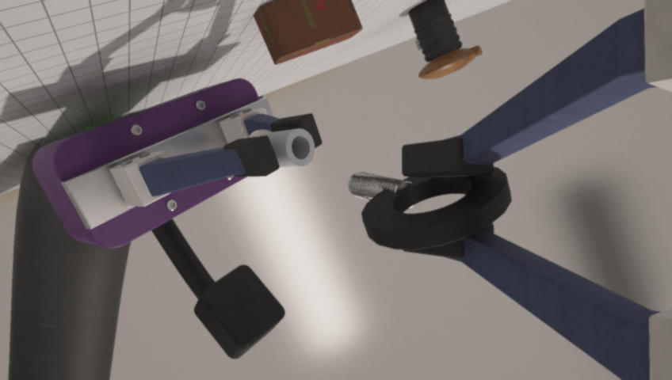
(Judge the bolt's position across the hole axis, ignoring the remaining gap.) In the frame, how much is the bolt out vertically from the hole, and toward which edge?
13.1 mm, toward the bottom edge
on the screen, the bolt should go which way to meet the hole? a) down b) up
b
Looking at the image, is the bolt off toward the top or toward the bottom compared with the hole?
It's off toward the bottom of the image.
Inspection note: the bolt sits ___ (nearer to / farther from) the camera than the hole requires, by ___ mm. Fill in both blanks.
Nearer to, 1.3 mm
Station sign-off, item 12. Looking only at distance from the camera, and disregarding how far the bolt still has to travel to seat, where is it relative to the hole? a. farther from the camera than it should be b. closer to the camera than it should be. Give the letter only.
b
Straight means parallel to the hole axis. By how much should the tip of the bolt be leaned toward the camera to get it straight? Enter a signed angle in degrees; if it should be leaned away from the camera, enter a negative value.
20.0°
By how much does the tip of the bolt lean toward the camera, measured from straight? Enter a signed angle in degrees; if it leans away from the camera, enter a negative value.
-20.0°
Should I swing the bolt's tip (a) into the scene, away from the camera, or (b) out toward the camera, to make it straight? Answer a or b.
b
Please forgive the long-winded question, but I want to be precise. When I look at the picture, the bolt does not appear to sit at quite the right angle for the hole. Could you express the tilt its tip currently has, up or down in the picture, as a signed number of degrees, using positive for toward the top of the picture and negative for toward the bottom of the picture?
+6.0°
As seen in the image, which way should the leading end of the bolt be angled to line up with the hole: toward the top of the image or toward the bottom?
bottom
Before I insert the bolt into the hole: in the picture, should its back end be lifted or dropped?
Lifted
